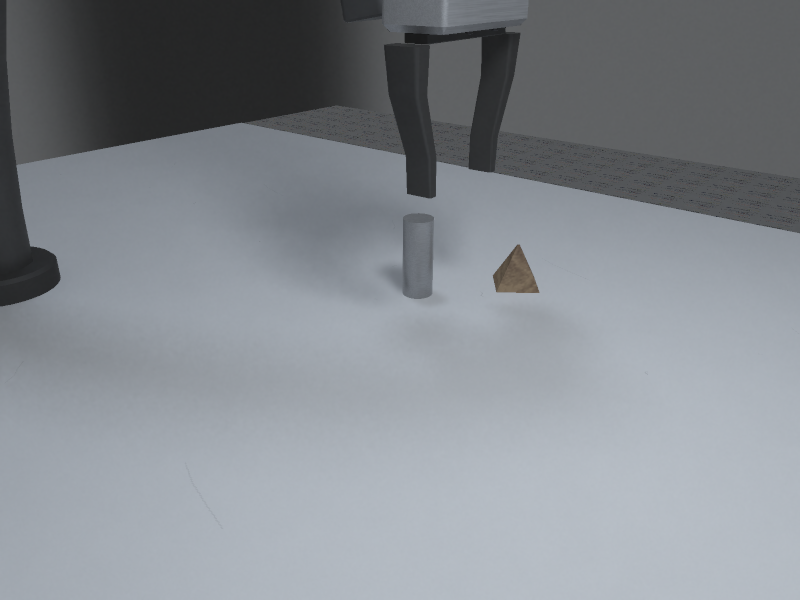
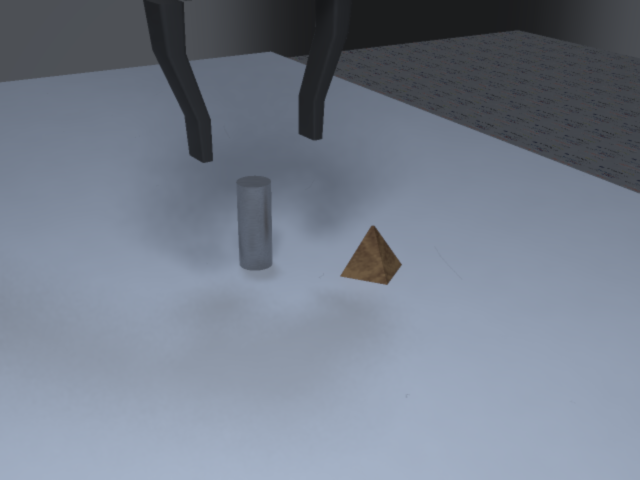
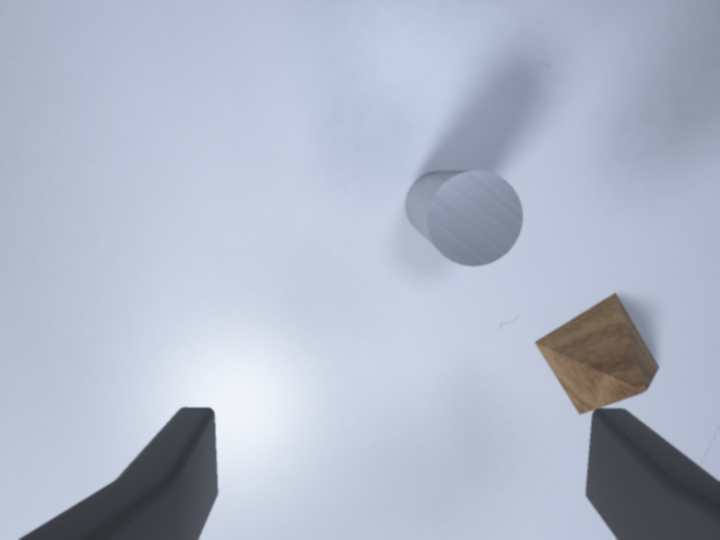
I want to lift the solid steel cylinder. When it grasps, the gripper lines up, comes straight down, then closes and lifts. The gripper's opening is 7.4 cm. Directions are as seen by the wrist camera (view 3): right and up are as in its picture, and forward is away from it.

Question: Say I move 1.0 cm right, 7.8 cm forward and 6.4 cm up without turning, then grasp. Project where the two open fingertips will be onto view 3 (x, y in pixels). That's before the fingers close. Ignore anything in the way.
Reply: (306, 188) and (526, 189)

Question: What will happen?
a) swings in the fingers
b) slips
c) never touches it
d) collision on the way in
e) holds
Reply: e

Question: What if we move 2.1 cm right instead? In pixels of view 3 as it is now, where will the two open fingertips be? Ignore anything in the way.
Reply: (320, 453) and (691, 454)

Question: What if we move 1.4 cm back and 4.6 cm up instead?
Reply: (196, 213) and (620, 216)

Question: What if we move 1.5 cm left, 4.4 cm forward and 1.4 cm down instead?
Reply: (202, 454) and (470, 455)

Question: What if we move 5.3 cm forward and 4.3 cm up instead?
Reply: (262, 247) and (515, 248)

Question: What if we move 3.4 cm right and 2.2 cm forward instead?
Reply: (383, 423) and (693, 424)
